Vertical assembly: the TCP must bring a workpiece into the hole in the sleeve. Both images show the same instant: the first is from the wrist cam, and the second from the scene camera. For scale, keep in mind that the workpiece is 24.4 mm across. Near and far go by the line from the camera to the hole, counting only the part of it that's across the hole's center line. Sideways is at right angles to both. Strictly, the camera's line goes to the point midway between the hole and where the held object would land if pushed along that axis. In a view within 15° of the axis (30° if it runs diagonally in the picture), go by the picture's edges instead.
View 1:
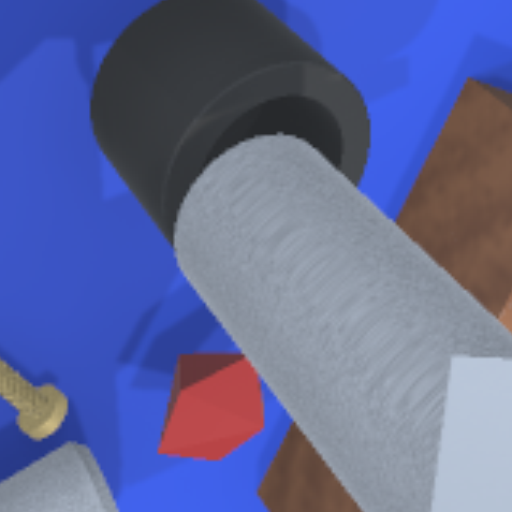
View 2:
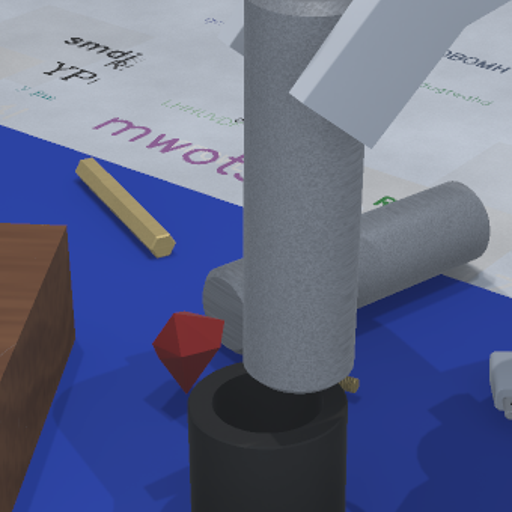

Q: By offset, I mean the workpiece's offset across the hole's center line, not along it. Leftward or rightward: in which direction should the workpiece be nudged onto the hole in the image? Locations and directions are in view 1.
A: Rightward

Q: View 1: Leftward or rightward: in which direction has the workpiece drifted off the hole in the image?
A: Leftward

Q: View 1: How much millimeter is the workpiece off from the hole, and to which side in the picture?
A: 5.9 mm to the left

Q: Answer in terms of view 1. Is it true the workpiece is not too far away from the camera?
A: Yes

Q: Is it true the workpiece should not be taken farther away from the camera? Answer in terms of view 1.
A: No

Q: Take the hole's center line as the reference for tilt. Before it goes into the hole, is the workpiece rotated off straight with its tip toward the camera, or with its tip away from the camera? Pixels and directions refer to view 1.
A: It's rotated with its tip away from the camera.

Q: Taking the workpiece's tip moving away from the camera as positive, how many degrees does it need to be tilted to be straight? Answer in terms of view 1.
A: -2°
